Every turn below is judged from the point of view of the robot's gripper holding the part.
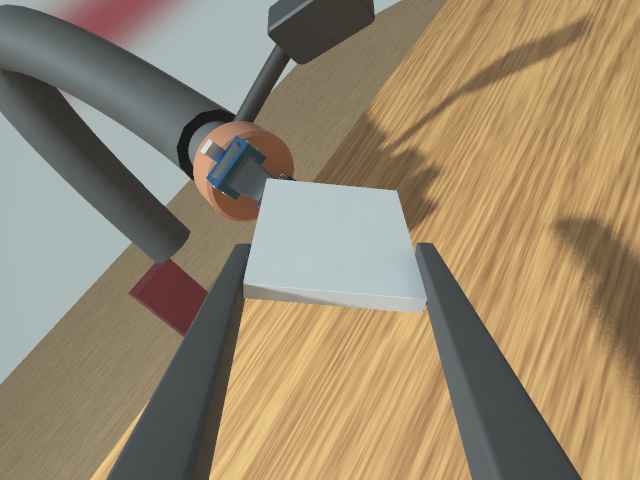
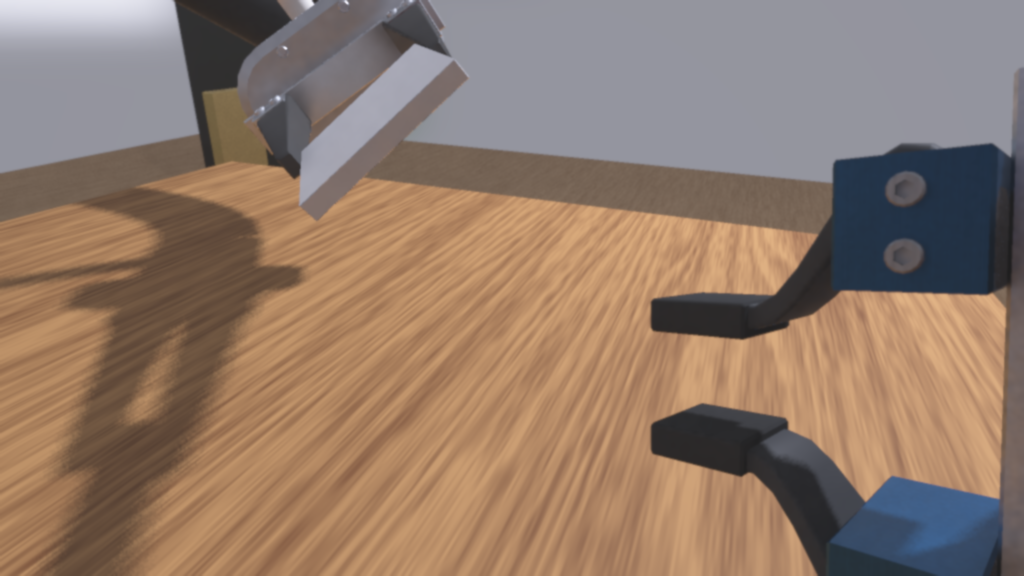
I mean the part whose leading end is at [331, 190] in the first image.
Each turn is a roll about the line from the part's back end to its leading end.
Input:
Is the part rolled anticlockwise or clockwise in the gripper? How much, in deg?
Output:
7° clockwise
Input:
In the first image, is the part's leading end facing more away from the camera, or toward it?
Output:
away
